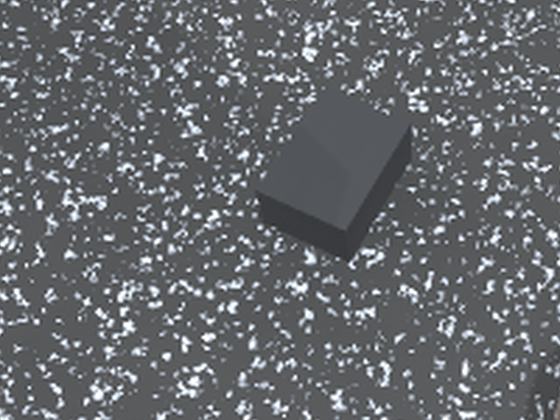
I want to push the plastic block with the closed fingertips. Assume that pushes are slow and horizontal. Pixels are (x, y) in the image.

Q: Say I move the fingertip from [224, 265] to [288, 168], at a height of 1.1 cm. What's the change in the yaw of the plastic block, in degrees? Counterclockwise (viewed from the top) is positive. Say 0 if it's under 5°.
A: -20
